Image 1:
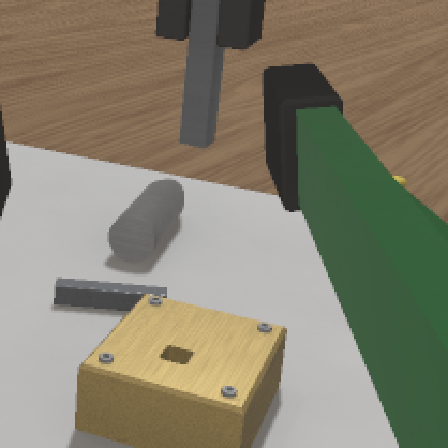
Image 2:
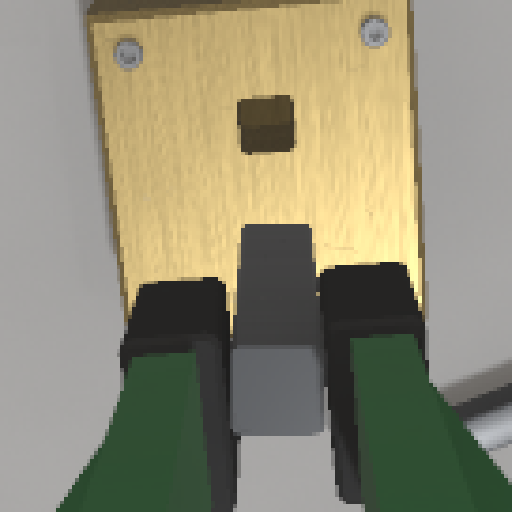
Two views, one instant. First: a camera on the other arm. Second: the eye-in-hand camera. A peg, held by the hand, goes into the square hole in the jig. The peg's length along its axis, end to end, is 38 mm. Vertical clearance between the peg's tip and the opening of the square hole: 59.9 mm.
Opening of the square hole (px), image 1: (176, 354)
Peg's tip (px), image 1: (197, 141)
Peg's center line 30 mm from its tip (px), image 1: (208, 23)
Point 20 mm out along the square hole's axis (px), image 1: (183, 287)
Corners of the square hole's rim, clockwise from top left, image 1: (167, 344), (195, 351), (186, 365), (157, 358)
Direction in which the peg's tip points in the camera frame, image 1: [-0.07, 0.94, 0.33]
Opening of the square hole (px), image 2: (266, 124)
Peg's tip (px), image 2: (276, 258)
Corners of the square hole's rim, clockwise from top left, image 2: (235, 99), (292, 93), (297, 150), (240, 155)
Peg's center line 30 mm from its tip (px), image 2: (277, 356)
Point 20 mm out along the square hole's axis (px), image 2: (269, 160)
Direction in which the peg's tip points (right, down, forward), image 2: [0.00, -0.34, 0.94]
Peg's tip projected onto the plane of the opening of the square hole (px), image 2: (265, 125)
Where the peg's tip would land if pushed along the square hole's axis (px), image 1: (177, 354)
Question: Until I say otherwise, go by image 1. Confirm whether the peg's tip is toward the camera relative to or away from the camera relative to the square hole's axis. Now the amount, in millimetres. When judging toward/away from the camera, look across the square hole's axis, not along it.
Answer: Away, 0.1 mm
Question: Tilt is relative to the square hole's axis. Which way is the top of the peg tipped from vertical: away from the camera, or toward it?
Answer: toward
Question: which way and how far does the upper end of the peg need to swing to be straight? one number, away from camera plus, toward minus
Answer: +3°
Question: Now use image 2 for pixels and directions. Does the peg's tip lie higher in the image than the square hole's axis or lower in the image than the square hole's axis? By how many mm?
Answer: Lower, 0.1 mm
